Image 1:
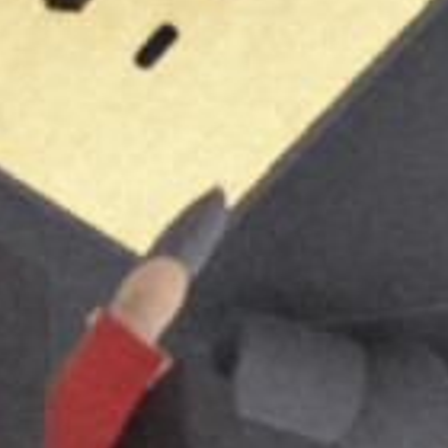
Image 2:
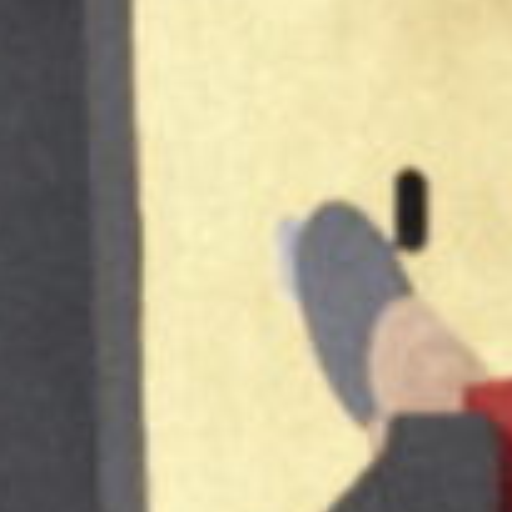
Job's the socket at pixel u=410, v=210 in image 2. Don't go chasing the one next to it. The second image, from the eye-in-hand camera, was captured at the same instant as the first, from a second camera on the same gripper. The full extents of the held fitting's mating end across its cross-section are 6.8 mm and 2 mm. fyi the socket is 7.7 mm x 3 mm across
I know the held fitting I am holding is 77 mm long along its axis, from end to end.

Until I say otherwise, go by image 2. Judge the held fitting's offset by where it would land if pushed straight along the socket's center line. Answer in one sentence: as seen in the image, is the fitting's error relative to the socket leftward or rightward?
Its error is leftward.

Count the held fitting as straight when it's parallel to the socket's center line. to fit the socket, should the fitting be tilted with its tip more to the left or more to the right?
right

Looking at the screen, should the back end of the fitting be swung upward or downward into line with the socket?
upward

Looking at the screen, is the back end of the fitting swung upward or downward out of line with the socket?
downward

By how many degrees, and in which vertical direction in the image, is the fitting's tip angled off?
2° up

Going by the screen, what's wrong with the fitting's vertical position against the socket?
It's high

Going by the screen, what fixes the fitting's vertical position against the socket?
Bring it lower
